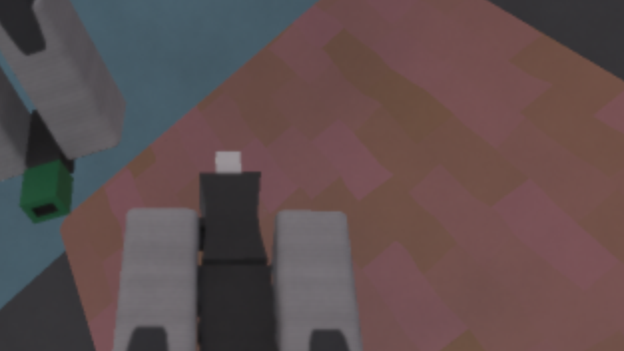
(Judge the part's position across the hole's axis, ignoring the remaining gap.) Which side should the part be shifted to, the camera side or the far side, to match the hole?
The far side, 15 mm.
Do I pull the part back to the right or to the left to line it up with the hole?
left
